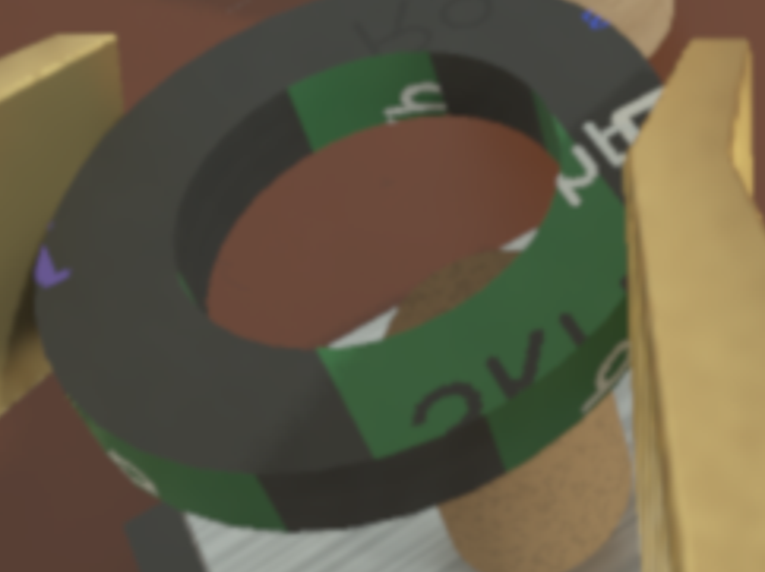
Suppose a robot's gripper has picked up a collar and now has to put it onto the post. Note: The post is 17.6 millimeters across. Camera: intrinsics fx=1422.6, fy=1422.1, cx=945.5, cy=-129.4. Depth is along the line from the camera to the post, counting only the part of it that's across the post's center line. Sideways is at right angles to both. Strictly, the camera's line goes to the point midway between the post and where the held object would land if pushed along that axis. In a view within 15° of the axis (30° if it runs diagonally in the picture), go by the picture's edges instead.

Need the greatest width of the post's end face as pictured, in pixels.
225 px
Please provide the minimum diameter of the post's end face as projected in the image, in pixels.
168 px
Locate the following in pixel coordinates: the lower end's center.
(397, 250)
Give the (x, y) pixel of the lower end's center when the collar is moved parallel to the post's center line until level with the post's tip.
(437, 354)
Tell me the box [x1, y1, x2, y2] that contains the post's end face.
[378, 249, 591, 431]
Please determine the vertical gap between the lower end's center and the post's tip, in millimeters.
14.4 mm
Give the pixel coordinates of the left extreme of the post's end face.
(381, 382)
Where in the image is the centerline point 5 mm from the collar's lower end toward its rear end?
(382, 209)
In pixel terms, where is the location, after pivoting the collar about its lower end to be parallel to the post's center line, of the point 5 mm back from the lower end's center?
(381, 209)
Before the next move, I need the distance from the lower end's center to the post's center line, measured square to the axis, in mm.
4.1 mm
